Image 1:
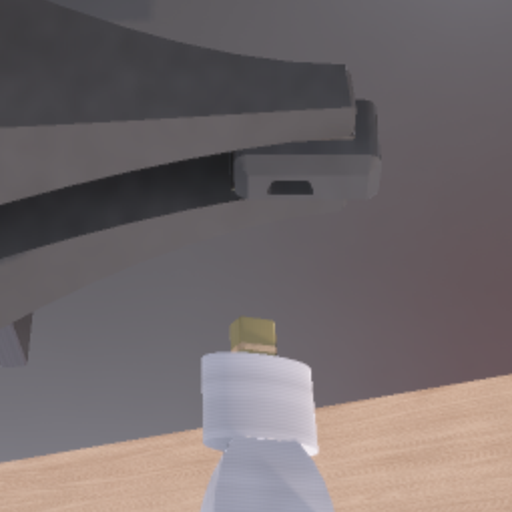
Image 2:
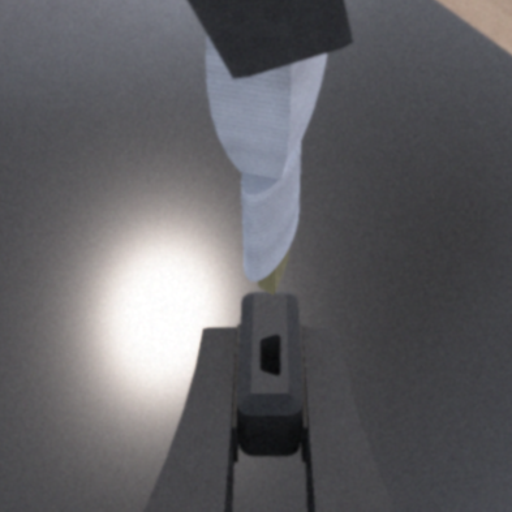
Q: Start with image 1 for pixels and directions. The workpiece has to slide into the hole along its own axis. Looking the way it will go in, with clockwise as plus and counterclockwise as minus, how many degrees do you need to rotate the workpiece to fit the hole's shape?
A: -18°

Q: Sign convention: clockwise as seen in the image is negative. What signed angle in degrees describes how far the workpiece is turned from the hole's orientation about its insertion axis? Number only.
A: -18

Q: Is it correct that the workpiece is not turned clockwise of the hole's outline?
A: No

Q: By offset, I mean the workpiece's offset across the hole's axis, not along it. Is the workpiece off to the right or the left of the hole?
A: It's off to the left.

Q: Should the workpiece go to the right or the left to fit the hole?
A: It should go to the right.

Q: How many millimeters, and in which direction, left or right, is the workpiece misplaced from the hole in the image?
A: 6 mm, left

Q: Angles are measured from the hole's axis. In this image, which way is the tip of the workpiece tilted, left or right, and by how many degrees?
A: Left, 3 degrees

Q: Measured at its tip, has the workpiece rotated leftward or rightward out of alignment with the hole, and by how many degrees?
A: Leftward, 3°
